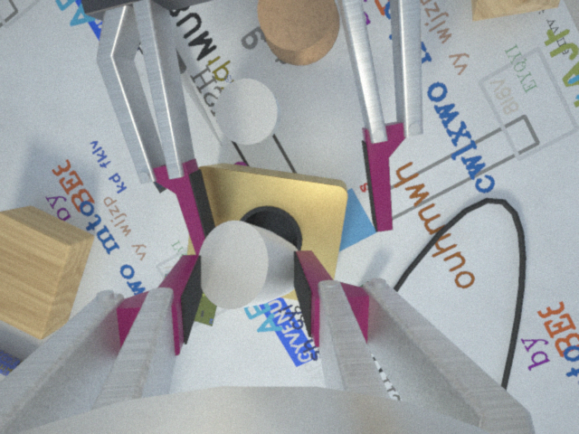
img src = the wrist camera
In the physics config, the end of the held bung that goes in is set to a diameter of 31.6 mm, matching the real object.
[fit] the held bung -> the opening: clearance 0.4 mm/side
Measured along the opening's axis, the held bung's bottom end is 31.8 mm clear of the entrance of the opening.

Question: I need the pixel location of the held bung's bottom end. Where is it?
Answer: (277, 267)
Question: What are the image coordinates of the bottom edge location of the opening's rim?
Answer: (268, 268)
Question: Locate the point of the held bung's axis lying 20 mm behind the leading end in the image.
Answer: (253, 265)
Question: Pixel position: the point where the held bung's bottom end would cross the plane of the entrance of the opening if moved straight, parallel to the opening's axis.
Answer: (287, 249)
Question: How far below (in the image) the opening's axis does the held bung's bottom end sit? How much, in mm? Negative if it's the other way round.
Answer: +4.6
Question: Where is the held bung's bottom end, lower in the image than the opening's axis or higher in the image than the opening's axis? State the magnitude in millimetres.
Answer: 4.6 mm lower
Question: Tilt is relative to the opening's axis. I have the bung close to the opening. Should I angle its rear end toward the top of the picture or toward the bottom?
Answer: Bottom
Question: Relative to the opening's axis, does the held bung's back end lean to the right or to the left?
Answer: left
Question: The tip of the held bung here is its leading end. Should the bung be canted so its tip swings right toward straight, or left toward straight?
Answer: Left
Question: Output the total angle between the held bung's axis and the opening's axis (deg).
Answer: 29
